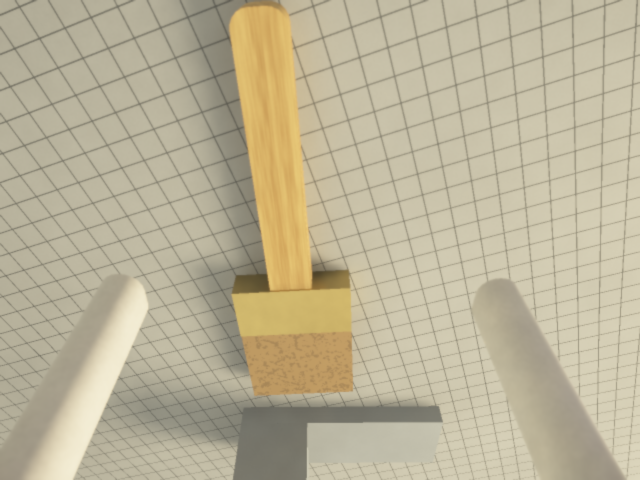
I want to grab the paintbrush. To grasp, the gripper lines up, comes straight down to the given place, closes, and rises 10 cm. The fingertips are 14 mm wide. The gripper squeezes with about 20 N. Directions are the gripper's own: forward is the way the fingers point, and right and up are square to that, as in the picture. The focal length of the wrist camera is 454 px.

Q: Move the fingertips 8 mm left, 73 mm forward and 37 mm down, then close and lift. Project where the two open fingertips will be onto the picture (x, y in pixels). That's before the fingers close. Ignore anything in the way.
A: (199, 244) and (384, 247)

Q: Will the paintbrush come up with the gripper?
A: Yes.
